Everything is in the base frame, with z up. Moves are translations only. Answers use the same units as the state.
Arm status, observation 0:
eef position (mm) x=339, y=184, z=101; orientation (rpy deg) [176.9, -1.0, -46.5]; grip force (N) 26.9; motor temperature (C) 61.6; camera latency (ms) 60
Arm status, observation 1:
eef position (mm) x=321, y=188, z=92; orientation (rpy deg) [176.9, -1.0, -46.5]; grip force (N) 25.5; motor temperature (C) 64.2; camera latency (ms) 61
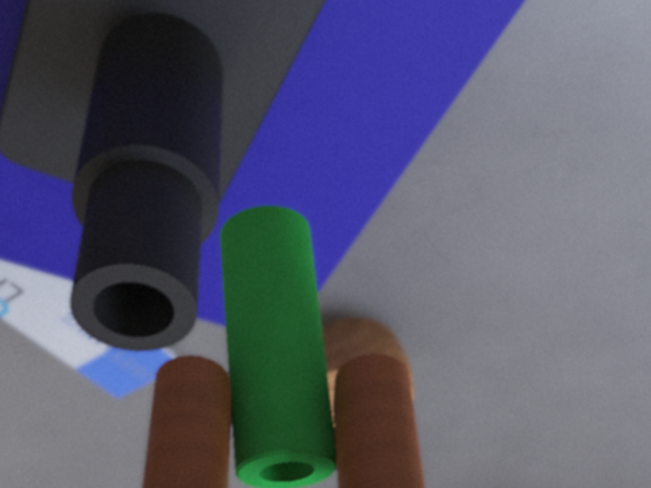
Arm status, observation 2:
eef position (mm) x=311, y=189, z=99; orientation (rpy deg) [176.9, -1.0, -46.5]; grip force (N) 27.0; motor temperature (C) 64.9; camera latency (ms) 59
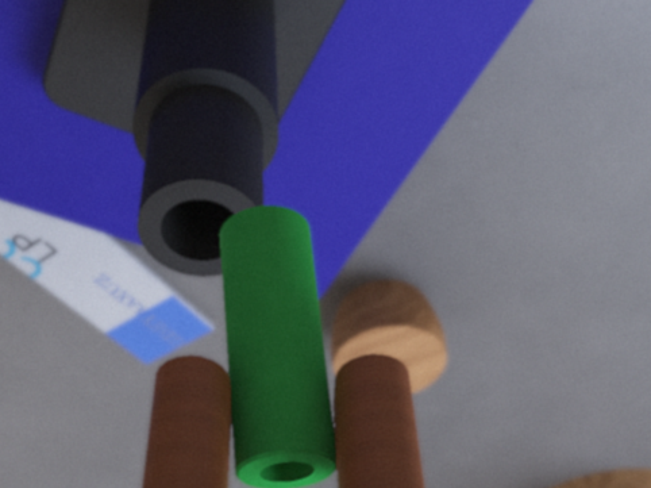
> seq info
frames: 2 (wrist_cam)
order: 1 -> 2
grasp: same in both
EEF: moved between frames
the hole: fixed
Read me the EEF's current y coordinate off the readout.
189
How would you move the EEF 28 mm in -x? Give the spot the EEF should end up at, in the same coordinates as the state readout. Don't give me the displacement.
x=283, y=189, z=99
